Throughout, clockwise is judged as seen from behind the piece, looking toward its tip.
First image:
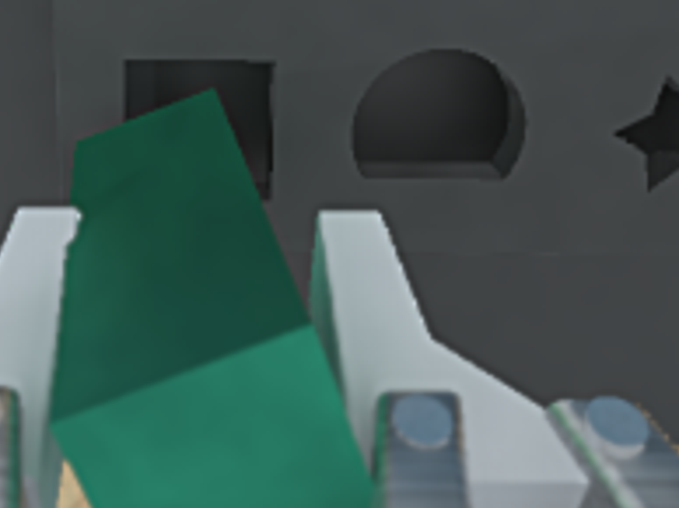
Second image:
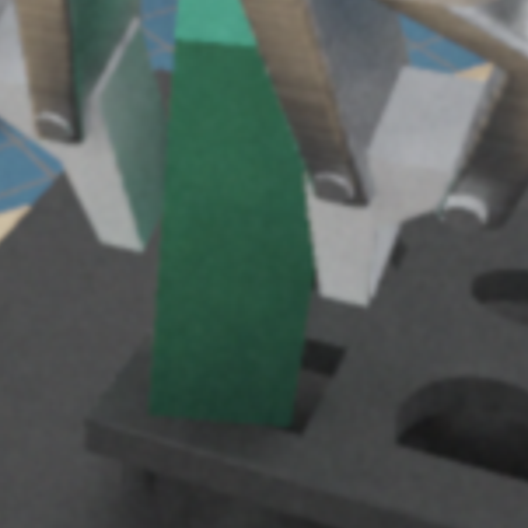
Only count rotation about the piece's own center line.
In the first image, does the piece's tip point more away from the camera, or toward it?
Away
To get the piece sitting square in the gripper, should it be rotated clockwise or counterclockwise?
Clockwise
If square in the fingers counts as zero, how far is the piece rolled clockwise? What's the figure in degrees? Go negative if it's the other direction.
-21
